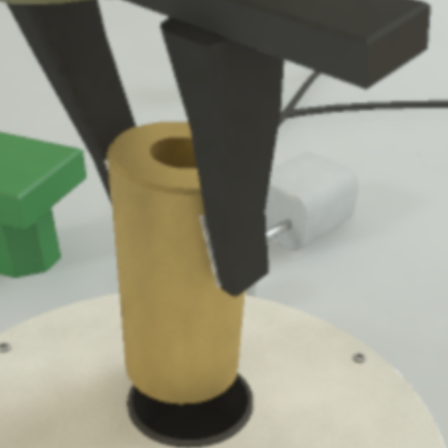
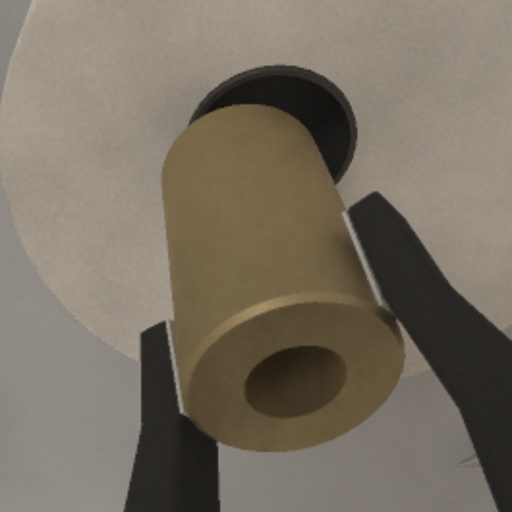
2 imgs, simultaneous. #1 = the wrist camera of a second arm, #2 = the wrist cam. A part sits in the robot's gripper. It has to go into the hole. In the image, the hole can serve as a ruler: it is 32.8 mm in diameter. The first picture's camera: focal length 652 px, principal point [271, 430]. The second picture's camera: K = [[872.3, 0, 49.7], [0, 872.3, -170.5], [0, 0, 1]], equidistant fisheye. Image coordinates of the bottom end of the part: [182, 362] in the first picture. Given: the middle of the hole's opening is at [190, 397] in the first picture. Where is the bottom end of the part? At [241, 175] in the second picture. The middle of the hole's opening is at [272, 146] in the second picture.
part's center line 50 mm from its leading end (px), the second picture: [283, 335]
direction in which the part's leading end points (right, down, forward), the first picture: [-0.11, 0.66, 0.74]
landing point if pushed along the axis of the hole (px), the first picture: [183, 381]
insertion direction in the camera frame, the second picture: [0.11, -0.16, 0.98]
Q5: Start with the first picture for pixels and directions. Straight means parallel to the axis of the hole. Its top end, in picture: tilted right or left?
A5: right
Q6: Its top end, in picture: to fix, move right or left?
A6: left
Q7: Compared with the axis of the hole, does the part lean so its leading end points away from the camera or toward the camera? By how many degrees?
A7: away, 3°
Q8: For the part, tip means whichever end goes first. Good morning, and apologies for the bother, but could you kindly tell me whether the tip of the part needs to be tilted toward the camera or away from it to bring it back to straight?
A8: Toward
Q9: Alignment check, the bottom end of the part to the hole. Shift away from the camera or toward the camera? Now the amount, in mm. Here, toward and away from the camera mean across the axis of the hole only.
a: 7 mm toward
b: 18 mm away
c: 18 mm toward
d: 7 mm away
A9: a
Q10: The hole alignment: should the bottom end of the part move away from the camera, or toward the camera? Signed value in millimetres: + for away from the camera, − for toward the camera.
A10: -7
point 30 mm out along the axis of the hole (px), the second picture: [292, 230]
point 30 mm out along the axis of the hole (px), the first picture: [187, 310]
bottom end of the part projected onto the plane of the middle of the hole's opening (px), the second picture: [238, 157]
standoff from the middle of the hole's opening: 7 mm
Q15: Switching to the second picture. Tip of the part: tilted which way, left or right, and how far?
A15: 3° to the left
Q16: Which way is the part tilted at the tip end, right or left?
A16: Left
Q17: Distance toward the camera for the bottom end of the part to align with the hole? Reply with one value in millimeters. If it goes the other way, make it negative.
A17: 1
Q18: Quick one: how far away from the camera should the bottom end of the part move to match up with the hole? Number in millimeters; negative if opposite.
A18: -1
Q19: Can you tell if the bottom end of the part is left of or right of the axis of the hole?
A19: left
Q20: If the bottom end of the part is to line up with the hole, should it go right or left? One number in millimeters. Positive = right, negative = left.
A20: 7
